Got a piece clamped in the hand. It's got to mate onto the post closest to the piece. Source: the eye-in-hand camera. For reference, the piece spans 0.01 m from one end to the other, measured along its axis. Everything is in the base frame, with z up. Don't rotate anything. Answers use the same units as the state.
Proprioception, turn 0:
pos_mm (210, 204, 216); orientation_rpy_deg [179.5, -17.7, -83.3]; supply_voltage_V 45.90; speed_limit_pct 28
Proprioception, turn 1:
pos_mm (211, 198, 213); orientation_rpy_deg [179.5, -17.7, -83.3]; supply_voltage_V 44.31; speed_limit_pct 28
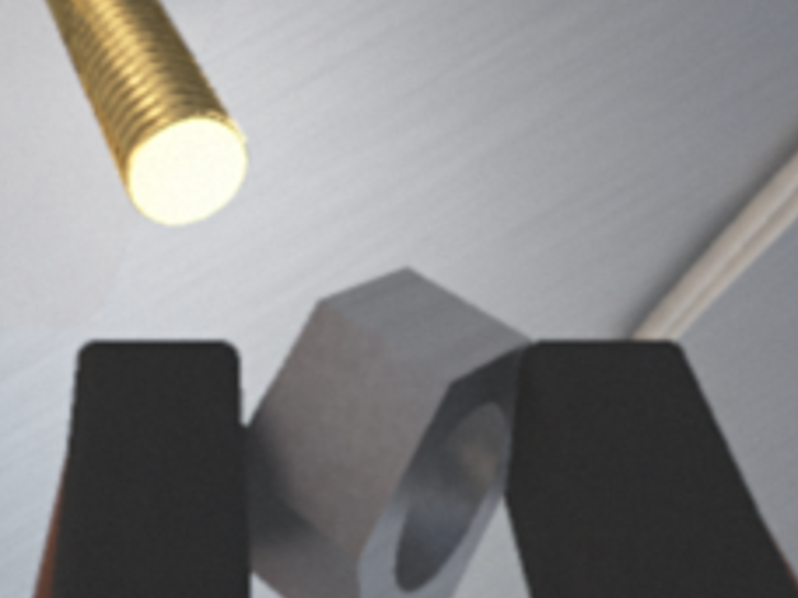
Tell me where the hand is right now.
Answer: (211, 198, 213)

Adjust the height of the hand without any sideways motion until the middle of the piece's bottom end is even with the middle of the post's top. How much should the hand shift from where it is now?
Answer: (0, 0, -32)

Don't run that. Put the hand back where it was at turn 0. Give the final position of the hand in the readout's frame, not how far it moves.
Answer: (210, 204, 216)
